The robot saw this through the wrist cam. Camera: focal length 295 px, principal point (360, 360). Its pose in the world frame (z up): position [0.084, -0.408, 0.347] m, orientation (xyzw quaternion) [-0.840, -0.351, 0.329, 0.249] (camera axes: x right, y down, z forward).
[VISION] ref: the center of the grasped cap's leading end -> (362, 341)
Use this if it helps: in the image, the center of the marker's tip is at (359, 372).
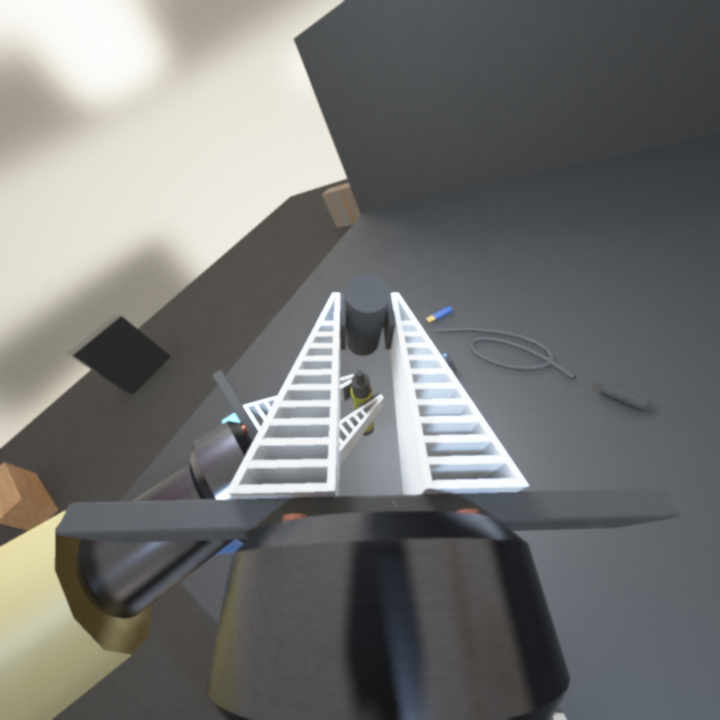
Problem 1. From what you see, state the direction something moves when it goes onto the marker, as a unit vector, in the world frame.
[-0.40, -0.10, -0.91]
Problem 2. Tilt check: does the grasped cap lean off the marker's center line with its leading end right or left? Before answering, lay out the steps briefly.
Leading end at (362, 341)
30 mm back along its center line: (366, 306)
If it were straight, that would be at (359, 296)
The difference has a component of 6.0 px right
At about 2.8 px/mm, that's 6.0 / 2.8 = 2.1 mm
Its back end leans asin(2.1 / 30) = 4° that way, so its leading end points left
Final answer: left
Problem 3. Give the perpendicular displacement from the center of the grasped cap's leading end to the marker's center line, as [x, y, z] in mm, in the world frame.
[-1.0, -3.0, 0.8]
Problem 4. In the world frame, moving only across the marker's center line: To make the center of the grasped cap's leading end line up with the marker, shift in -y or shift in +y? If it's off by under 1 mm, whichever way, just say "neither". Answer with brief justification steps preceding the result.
Move right ≈ -3.1 mm, along [0.50, 0.81, -0.31]
Move away from the camera ≈ -0.7 mm, along [-0.77, 0.57, 0.27]
y: -3.1 × 0.81 + -0.7 × 0.57 = -2.9 mm
Final answer: -y
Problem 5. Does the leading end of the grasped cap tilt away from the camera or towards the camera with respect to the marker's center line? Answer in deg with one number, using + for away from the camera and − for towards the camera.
9
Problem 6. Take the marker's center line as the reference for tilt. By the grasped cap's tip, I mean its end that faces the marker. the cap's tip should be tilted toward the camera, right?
yes
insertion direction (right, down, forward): [0.05, 0.49, 0.87]
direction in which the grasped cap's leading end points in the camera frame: [-0.03, 0.35, 0.94]
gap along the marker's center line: 29.9 mm
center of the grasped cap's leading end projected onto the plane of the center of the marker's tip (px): (365, 371)
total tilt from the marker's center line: 10 degrees
